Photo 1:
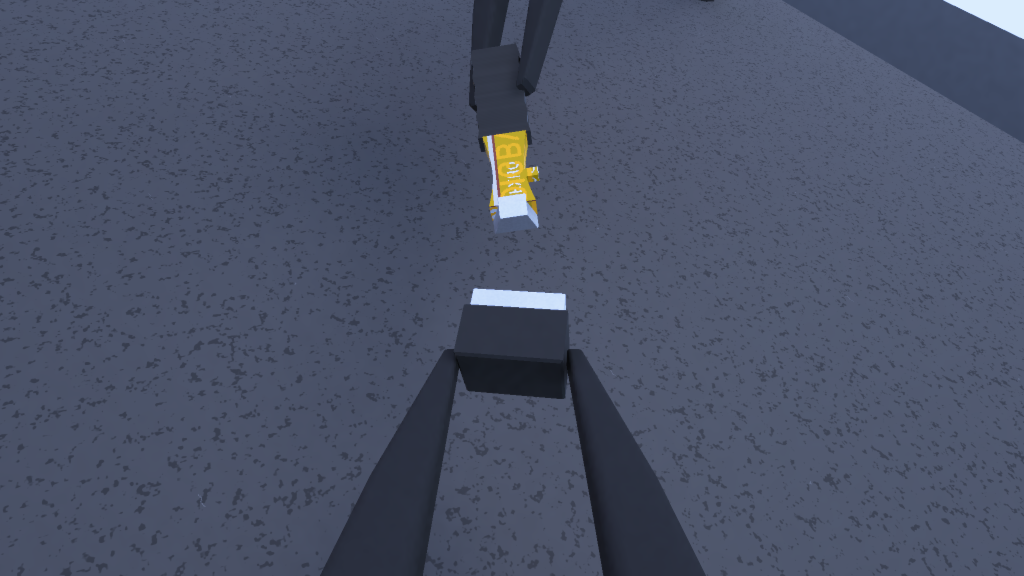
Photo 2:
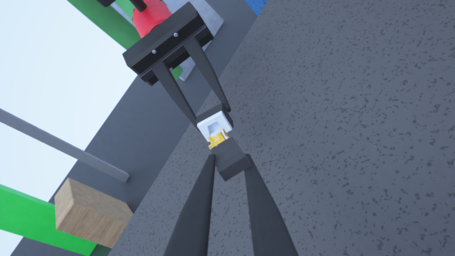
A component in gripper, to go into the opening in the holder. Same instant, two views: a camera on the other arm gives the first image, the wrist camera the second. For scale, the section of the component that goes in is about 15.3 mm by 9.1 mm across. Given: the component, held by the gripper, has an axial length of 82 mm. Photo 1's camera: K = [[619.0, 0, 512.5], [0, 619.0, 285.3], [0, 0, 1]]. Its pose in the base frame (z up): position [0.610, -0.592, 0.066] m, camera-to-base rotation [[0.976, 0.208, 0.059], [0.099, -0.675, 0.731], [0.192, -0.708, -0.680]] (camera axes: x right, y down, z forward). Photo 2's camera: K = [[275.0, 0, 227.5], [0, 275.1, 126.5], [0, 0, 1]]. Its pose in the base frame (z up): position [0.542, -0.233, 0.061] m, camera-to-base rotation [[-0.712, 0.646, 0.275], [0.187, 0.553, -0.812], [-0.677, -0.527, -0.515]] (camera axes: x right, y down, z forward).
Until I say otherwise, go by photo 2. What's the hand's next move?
Tilt the component's tail end 7 degrees left and 13 degrees away from the camera, pivoting on its leading end. Move the component 2.4 mm left and 7.4 mm away from the camera. Then slide it straight in.
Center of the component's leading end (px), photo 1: (515, 223)
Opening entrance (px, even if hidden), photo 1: (521, 309)
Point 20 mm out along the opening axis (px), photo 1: (529, 259)
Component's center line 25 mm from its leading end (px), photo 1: (508, 165)
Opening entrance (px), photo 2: (214, 128)
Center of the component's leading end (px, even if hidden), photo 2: (217, 135)
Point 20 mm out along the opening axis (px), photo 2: (214, 137)
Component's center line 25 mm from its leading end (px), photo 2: (221, 143)
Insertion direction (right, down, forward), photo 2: [-0.04, -0.43, 0.90]
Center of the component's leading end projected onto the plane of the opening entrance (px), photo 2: (217, 121)
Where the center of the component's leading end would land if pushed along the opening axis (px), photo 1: (501, 299)
